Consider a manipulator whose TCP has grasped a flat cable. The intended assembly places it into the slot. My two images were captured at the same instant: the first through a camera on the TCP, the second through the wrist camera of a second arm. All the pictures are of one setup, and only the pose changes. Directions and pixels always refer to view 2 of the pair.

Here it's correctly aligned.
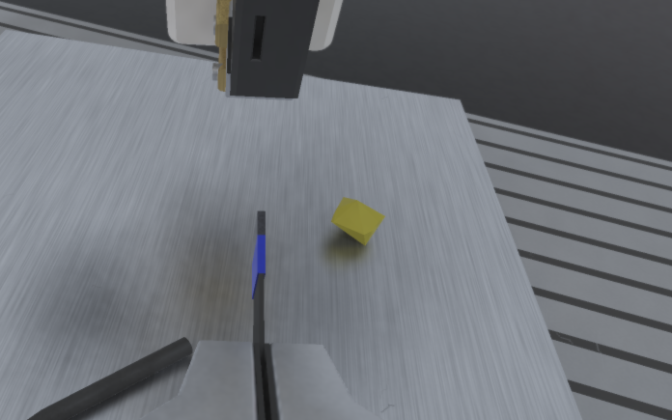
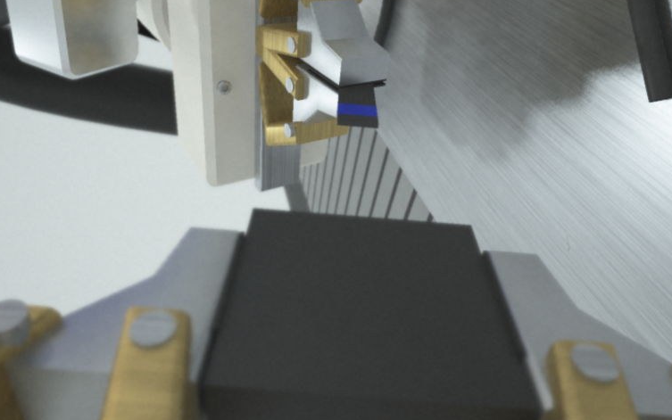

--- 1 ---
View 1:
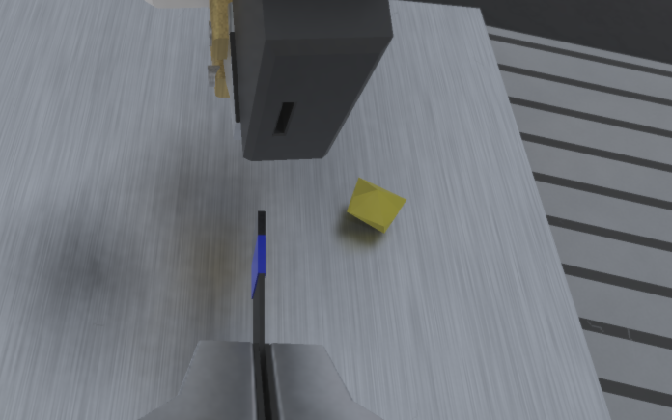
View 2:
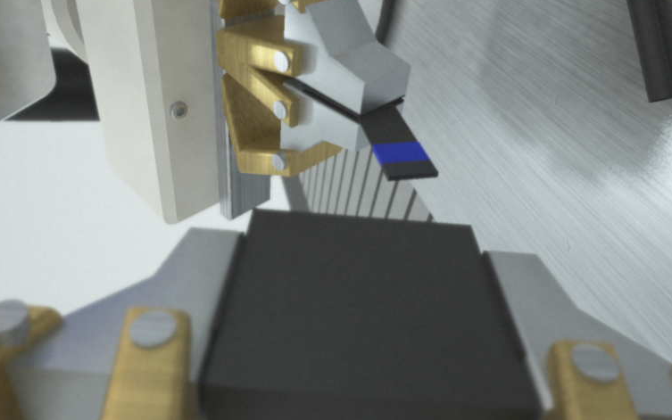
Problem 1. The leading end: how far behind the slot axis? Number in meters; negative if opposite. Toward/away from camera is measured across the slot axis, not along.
-0.0014
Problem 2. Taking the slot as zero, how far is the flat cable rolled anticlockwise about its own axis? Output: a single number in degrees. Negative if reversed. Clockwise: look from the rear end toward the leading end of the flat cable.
-1
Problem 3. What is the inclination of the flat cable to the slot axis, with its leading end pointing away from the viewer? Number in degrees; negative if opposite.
+9
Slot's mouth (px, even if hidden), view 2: [363, 235]

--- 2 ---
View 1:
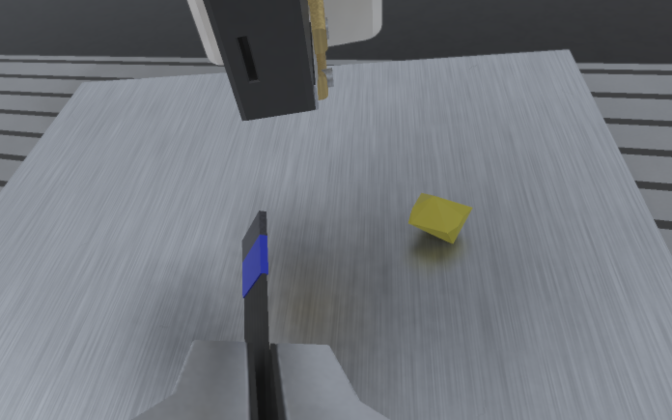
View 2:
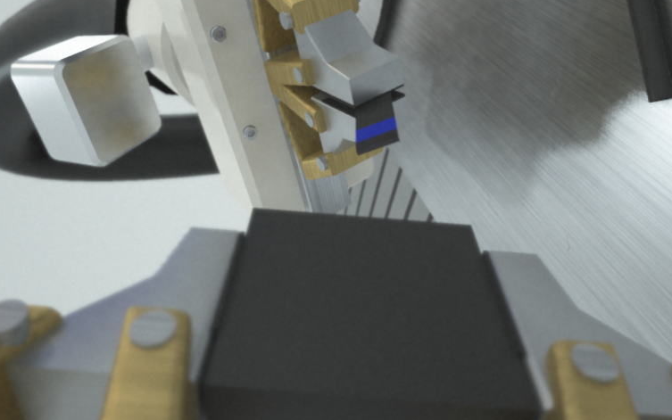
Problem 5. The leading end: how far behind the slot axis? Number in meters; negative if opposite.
+0.0007
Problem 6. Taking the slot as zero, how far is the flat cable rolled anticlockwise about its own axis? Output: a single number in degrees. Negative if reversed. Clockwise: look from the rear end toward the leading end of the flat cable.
-28
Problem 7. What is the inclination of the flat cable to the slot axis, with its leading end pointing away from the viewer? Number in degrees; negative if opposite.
-1
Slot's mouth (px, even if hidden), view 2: [363, 235]
